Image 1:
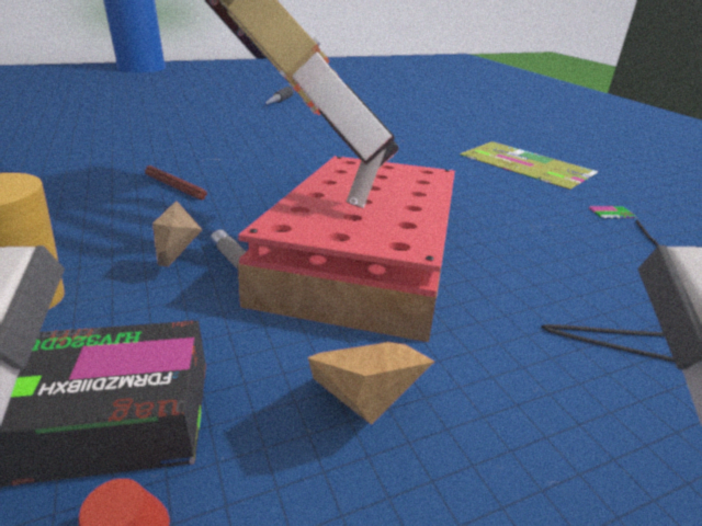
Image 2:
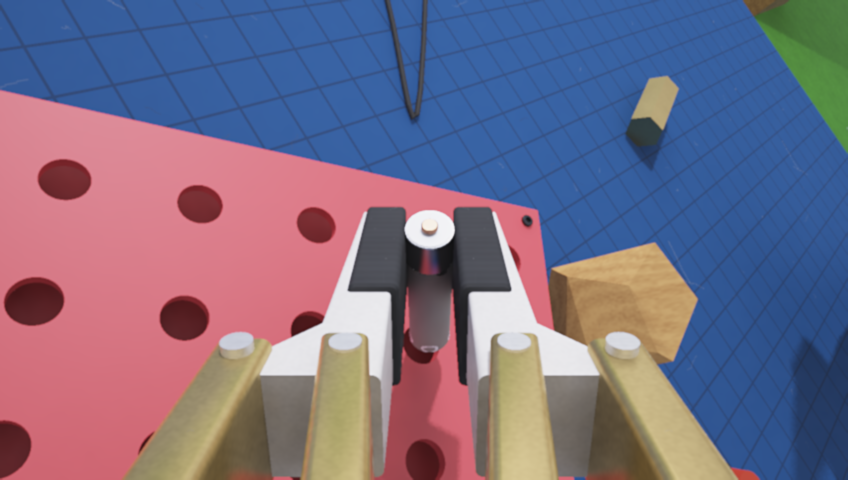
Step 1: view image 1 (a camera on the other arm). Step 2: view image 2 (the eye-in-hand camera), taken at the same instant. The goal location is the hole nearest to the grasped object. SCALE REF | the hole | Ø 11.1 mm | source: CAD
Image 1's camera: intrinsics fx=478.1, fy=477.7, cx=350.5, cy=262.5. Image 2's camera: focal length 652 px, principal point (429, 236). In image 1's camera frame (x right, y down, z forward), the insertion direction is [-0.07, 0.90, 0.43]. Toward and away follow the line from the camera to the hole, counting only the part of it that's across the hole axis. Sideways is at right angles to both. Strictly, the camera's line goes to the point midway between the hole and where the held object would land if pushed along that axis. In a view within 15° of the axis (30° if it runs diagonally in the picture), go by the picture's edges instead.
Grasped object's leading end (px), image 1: (354, 205)
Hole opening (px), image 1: (352, 217)
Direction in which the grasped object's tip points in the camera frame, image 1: [-0.35, 0.94, 0.04]
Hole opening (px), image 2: (421, 344)
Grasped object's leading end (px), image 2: (429, 335)
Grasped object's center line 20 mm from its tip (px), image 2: (429, 292)
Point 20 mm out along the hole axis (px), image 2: (456, 320)
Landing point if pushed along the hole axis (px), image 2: (418, 342)
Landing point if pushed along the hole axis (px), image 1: (353, 217)

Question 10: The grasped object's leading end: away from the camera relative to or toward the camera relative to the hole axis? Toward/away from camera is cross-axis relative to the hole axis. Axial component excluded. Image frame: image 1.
Away

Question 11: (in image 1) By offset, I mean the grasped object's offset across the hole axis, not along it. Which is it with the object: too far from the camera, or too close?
Too far from the camera, 0.7 mm.

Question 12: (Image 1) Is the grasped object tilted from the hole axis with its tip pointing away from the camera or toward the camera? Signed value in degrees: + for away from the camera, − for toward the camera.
-23

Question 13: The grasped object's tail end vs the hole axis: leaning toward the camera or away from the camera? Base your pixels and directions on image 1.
Away

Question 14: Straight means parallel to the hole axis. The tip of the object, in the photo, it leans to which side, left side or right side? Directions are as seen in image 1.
left

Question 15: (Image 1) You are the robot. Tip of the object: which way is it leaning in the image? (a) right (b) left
b

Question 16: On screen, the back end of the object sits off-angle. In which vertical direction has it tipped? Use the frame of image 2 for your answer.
Up

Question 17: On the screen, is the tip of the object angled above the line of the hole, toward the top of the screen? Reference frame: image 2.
No

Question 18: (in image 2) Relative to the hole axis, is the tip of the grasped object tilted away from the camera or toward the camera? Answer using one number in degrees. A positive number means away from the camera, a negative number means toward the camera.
15

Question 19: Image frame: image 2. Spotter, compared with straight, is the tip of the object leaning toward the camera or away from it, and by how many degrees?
Away from the camera, 15°
